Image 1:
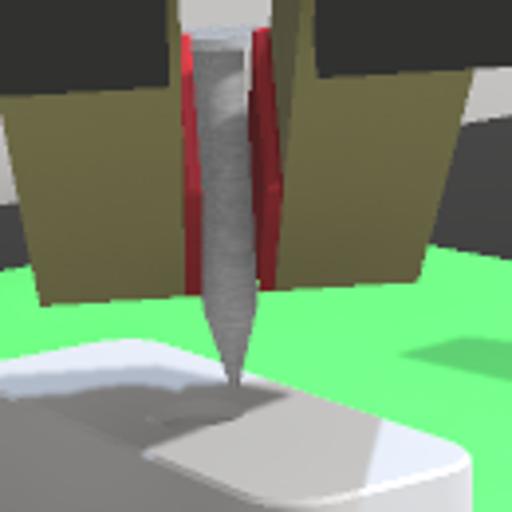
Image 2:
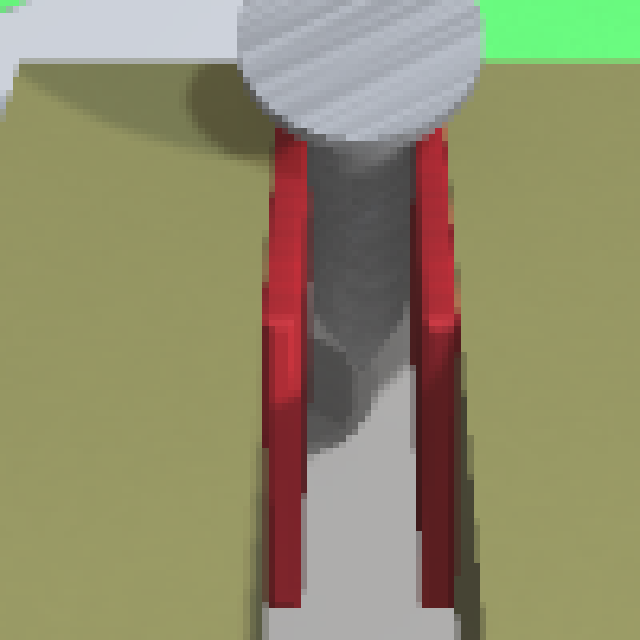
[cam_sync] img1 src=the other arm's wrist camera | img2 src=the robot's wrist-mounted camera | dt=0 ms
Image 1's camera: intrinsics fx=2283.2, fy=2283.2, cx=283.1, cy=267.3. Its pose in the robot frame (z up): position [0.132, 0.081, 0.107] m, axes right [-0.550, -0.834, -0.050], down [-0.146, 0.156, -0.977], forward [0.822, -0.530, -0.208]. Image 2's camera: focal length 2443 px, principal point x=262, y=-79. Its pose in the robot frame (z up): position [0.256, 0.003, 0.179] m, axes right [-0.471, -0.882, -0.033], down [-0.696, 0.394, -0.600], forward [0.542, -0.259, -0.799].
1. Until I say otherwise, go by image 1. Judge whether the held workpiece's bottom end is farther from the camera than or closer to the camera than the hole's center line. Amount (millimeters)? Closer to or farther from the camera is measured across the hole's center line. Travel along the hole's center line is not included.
0 mm
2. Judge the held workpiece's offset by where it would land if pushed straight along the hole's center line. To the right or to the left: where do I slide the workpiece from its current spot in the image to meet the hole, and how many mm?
To the left, 4 mm
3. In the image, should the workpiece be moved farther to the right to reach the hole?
No
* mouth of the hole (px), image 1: x=196, y=413
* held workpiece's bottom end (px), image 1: x=234, y=387
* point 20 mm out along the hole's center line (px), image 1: x=183, y=207
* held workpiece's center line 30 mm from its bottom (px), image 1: x=216, y=74
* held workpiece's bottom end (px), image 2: x=360, y=364
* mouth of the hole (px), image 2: x=295, y=380
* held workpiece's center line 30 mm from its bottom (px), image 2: x=359, y=79
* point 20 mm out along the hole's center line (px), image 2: x=287, y=208
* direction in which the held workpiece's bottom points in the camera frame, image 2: [0.03, 0.60, 0.80]
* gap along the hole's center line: 2 mm
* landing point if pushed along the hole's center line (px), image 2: x=360, y=382
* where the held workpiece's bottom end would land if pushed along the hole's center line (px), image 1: x=236, y=411
